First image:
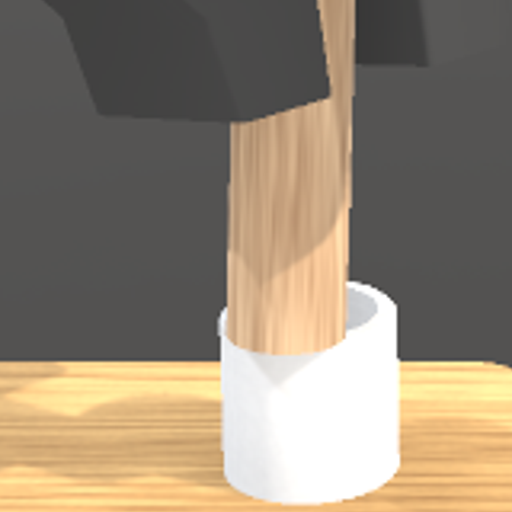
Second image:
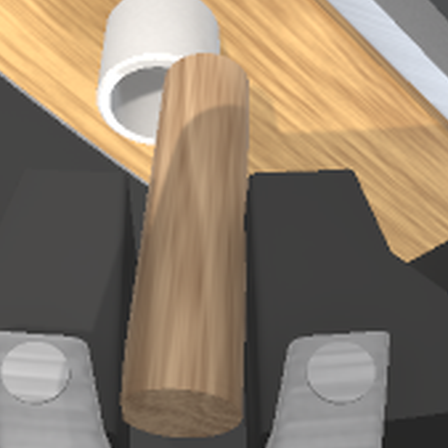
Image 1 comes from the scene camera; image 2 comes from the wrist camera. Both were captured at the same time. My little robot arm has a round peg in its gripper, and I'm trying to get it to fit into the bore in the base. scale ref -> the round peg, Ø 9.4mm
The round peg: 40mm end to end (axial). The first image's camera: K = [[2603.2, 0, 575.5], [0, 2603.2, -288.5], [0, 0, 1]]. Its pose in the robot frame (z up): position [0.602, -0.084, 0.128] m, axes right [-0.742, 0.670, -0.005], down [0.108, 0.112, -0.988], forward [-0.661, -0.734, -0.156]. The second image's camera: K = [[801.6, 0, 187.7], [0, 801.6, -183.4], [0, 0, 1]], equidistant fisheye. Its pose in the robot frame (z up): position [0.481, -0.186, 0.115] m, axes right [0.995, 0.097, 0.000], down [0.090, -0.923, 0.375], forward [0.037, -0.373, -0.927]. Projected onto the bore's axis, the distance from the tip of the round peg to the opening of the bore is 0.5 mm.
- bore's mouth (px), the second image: x=159, y=104
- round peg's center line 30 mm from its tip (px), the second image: x=187, y=315

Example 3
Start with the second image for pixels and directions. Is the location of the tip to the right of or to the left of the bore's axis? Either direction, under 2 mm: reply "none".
right

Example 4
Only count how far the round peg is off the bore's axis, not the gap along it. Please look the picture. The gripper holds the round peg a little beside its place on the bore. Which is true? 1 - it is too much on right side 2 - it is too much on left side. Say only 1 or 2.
1
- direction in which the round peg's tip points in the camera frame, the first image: [-0.04, 0.99, 0.10]
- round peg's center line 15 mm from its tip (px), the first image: x=291, y=147
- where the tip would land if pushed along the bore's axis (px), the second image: x=206, y=82

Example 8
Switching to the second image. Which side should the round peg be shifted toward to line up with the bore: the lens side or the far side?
the far side

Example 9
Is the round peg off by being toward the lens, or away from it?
Toward the lens, 3 mm.

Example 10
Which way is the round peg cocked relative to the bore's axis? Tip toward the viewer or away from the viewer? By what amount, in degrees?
0°

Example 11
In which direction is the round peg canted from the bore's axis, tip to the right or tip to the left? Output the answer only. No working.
right
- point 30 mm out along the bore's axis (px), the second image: x=149, y=329
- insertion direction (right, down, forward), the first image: [0.01, 0.99, 0.16]
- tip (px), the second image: x=206, y=85
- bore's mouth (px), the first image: x=308, y=309
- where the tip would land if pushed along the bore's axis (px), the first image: x=286, y=339
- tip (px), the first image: x=286, y=334

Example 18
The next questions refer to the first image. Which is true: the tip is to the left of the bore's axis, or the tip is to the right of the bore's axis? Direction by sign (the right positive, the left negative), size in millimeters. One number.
-2

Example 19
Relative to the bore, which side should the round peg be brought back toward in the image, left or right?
Right
